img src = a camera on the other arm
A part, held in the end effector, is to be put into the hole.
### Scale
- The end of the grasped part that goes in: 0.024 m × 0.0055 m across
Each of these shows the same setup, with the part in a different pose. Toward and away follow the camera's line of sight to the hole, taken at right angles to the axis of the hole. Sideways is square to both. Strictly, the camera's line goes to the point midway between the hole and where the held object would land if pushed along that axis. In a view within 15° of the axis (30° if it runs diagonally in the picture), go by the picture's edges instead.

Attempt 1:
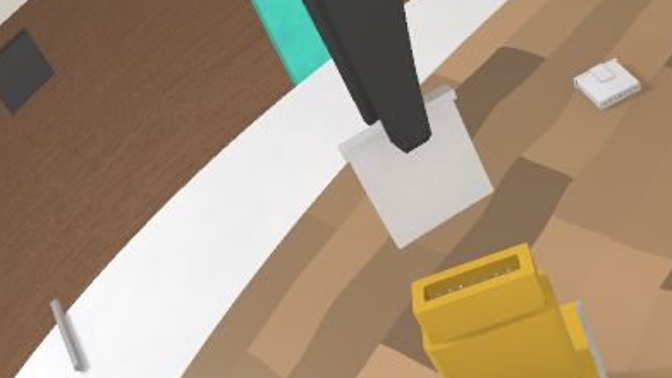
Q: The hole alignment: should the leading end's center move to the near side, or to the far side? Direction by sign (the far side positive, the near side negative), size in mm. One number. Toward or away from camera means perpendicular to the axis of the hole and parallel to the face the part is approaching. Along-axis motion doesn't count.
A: +2

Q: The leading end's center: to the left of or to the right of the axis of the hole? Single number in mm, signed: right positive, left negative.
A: 0

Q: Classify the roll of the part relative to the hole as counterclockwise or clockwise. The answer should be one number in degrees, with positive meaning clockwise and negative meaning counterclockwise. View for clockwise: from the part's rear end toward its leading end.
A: -17.6

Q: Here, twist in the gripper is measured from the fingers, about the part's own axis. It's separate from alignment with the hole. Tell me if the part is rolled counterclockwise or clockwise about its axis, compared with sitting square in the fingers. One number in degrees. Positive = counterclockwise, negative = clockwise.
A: -7.9

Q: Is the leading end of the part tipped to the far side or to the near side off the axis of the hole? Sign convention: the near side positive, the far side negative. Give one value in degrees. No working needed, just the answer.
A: +6.3

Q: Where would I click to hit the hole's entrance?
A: (470, 277)

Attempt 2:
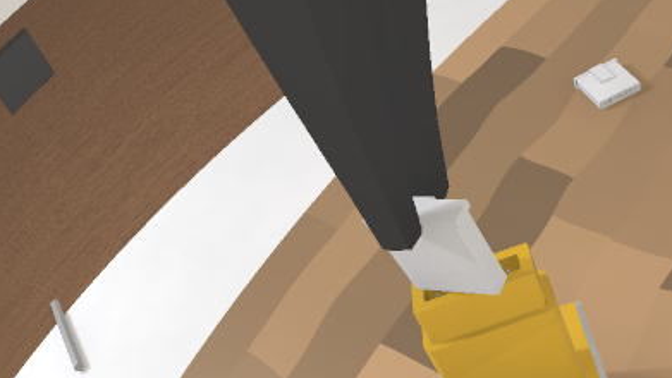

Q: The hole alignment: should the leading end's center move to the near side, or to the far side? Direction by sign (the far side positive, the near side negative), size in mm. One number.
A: +1

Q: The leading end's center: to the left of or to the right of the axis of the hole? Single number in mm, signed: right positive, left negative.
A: -3

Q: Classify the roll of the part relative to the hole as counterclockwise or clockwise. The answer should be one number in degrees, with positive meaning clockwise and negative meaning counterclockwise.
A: +33.1

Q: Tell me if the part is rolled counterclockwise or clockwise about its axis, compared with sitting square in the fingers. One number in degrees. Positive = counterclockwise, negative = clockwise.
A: -8.2

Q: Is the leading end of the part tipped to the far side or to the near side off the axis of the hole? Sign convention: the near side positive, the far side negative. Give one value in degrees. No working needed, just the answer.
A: -4.4

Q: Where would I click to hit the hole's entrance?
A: (470, 277)

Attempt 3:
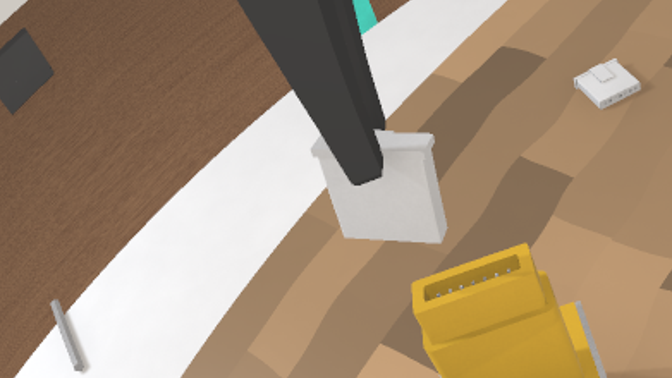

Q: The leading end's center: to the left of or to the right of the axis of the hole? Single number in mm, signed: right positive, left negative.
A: -11

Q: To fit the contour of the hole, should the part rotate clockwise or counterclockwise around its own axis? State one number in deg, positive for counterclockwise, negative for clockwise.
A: +21.3

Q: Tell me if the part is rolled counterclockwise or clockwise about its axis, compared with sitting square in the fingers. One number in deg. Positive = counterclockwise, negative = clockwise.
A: -20.7

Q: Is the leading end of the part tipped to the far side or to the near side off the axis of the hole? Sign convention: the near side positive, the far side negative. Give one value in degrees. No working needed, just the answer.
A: -8.3

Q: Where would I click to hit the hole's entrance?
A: (470, 277)

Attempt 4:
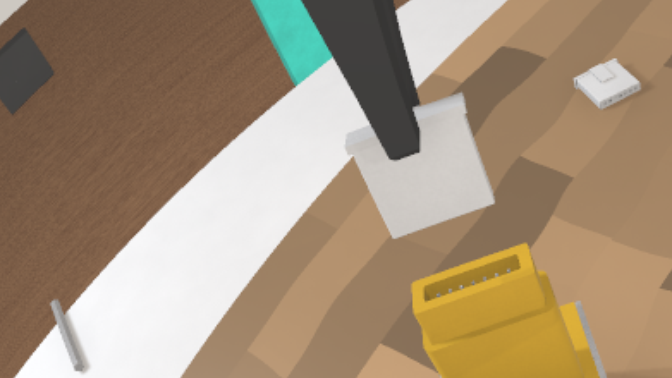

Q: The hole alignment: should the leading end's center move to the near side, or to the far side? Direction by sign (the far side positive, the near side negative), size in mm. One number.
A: 0

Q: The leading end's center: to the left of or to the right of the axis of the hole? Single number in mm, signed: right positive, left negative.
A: 0

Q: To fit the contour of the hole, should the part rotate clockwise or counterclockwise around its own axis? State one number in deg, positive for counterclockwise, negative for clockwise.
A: 0.0

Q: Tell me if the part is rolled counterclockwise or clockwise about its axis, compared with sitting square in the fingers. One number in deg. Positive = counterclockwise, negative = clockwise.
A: 0.0

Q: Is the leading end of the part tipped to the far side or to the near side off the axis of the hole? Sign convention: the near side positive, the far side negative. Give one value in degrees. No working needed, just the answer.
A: 0.0

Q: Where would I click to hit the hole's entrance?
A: (470, 277)

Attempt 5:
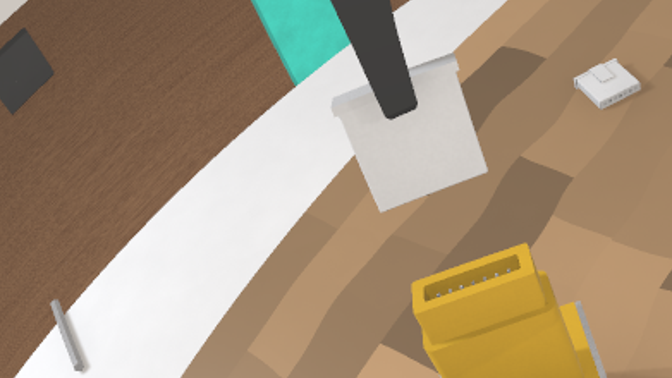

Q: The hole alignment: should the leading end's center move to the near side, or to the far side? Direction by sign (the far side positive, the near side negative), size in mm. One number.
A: +4

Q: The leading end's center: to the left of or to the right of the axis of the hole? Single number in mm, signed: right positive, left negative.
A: 0

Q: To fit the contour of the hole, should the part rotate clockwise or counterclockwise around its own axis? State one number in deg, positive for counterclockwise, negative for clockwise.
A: -3.9

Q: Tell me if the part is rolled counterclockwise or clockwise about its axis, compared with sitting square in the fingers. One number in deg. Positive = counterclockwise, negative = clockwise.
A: -5.8

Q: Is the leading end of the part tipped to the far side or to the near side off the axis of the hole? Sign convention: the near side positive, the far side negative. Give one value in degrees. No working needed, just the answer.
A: +3.8

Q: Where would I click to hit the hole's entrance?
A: (470, 277)

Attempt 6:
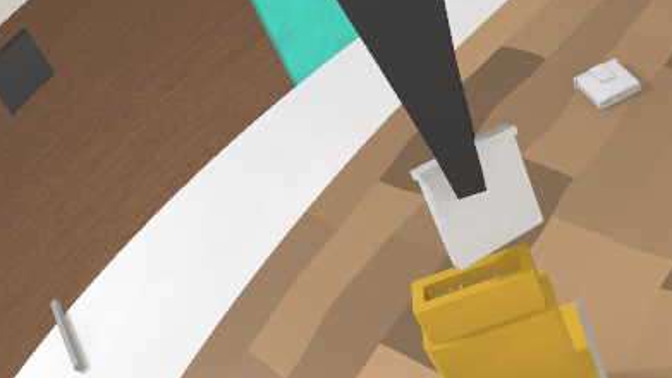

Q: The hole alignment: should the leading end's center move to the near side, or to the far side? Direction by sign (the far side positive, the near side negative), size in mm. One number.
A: -3

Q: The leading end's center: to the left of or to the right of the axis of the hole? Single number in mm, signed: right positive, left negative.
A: +9

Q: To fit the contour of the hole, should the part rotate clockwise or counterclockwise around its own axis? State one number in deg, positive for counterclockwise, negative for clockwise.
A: -27.6

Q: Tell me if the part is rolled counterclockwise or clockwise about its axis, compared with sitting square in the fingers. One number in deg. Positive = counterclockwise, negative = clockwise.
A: +28.3

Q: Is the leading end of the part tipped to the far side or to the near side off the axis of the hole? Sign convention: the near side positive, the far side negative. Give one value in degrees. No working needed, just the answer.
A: +14.0

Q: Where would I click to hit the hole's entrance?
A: (470, 277)

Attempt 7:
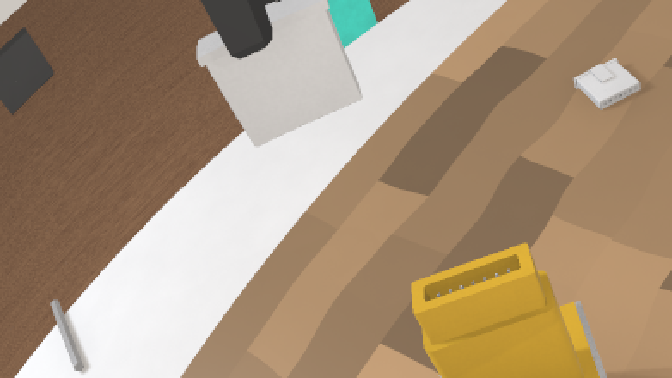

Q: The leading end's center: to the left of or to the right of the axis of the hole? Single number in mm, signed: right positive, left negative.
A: -18

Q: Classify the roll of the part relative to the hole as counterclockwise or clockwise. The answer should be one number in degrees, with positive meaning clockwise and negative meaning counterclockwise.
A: -7.5

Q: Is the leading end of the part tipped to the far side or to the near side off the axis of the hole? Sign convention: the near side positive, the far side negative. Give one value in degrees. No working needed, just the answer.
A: -17.6

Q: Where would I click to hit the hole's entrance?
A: (470, 277)

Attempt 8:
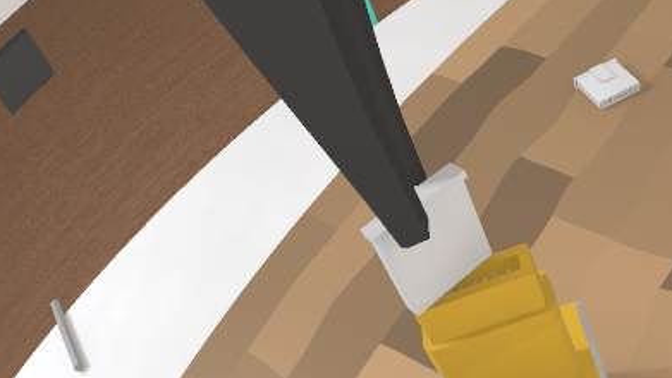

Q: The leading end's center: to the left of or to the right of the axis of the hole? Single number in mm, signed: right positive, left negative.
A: -5

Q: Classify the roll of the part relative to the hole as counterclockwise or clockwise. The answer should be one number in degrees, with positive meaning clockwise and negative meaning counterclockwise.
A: -32.0

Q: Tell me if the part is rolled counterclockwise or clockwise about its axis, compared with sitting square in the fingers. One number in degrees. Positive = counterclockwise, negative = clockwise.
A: +32.0

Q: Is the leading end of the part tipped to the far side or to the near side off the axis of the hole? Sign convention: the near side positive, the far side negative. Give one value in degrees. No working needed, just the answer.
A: -2.0

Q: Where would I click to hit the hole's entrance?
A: (470, 277)
